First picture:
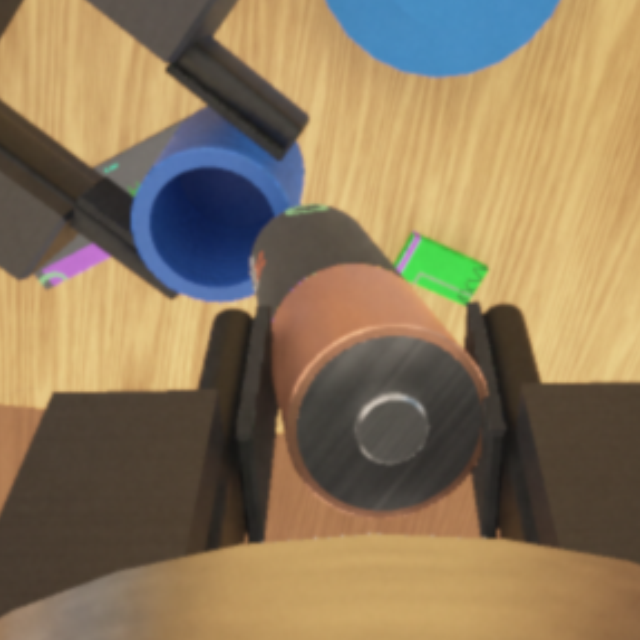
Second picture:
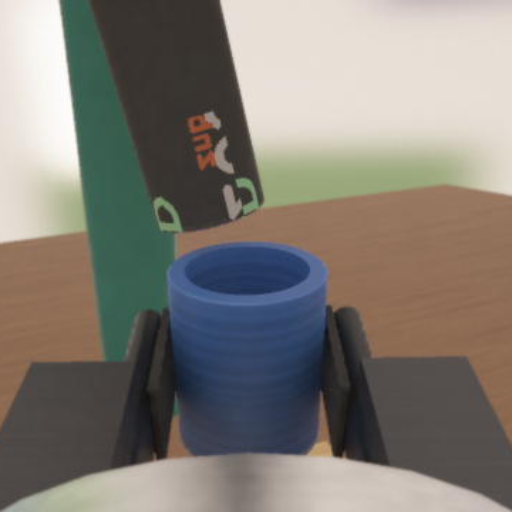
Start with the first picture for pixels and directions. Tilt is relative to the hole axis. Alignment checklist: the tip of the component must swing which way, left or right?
right

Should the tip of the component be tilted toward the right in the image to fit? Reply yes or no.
yes

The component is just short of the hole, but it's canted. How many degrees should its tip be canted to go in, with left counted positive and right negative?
-6°

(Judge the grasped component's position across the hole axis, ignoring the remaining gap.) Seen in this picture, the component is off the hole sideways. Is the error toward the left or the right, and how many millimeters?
Toward the right, 17.6 mm

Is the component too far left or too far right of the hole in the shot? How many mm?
Right, 17.6 mm

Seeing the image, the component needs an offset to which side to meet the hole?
The left

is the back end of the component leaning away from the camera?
no

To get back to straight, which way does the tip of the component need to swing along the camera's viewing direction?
Toward the camera

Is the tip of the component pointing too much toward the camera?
No
